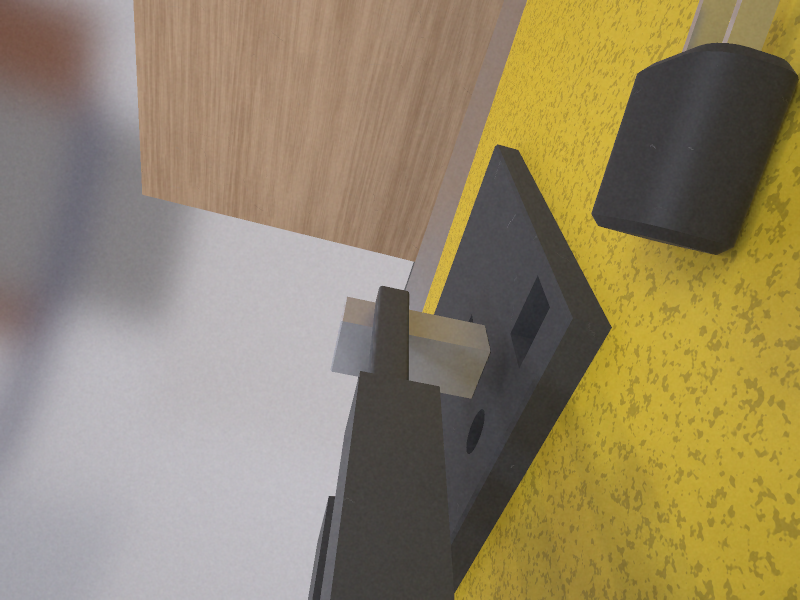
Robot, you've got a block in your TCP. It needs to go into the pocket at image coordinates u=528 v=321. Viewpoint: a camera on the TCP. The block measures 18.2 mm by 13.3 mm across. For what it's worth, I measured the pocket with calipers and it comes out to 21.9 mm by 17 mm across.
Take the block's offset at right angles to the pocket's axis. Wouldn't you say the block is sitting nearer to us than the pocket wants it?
No
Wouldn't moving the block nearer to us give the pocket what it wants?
Yes
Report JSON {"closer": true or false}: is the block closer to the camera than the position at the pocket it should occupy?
{"closer": false}
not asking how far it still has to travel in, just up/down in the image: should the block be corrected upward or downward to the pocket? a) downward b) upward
b
